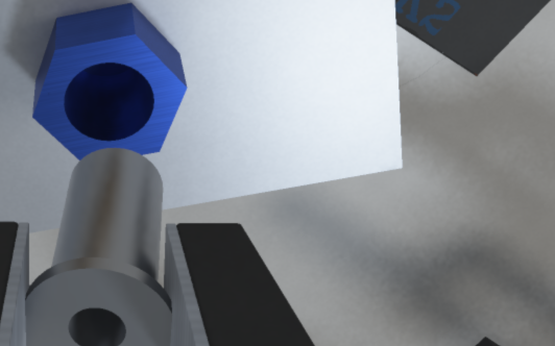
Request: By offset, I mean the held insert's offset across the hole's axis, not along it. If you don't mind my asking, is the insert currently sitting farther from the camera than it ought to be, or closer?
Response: closer
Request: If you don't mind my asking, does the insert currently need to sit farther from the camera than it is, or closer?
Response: farther
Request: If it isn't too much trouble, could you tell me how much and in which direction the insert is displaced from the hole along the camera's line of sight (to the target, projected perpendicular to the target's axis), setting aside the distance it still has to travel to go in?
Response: 3.8 mm toward the camera
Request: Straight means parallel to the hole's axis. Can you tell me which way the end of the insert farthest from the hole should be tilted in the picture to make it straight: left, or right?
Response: Right
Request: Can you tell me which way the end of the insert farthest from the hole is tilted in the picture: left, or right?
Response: Left
